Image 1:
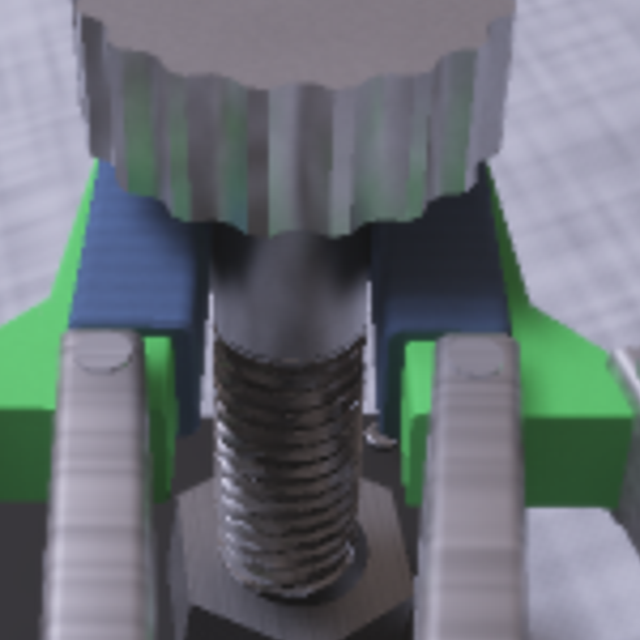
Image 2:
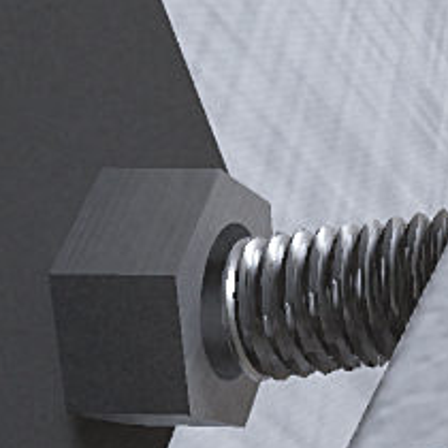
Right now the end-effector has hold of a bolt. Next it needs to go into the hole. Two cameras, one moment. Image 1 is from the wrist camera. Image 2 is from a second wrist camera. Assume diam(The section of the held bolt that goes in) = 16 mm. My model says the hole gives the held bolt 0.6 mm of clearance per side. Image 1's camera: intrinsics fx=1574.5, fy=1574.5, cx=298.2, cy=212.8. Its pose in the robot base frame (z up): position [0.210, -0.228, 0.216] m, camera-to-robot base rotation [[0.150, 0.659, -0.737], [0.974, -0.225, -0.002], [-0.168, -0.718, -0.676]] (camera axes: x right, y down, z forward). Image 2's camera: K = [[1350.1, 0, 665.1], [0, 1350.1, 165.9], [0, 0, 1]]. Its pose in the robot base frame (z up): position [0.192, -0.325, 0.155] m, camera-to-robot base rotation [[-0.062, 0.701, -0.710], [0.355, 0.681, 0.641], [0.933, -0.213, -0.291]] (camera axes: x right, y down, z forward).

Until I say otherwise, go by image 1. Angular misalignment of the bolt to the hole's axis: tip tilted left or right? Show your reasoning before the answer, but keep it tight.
Tip at (286, 545)
50 mm back along its center line: (292, 184)
If it were straight, that would be at (361, 212)
The difference has a component of 74.6 px left
At about 10.71 px/mm, that's 74.6 / 10.71 = 7.0 mm
Its back end leans asin(7.0 / 50) = 8° that way, so its tip points right
Final answer: right

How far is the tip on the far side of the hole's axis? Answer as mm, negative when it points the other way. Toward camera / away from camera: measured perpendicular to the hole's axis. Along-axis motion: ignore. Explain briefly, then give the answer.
Image 1: tip at (286, 545), hole at (295, 543)
Image 2: tip at (251, 309), hole at (233, 301)
Let g be the gap along the axis, d the offset away from image 1's camera, and s the offset to the right in image 1
s ≈ -0.9 mm
In image 1 it looks -0.4 mm out along the axis: 0.62 g + 0.78 d = -0.4
In image 2 it looks 1.9 mm out along the axis: 0.93 g + 0.32 d + 0.2 s = 1.9
Solving: g = 3.3 mm, d = -3.2 mm
Final answer: -3.2

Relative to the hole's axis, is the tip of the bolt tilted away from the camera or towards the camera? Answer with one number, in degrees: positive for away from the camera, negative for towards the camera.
-3
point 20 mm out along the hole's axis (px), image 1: (321, 429)
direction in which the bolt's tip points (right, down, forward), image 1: [-0.01, 0.80, 0.59]
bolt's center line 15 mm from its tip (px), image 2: (386, 291)
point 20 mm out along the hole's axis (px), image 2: (413, 304)
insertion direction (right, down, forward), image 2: [-1.00, -0.01, 0.08]
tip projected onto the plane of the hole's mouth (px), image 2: (221, 309)
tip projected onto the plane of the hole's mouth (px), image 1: (283, 562)

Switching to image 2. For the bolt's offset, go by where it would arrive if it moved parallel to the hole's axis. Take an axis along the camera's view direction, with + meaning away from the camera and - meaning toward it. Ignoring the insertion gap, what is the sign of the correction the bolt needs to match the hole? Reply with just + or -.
+

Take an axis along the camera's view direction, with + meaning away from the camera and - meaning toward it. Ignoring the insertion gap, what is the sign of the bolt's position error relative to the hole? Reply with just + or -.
-
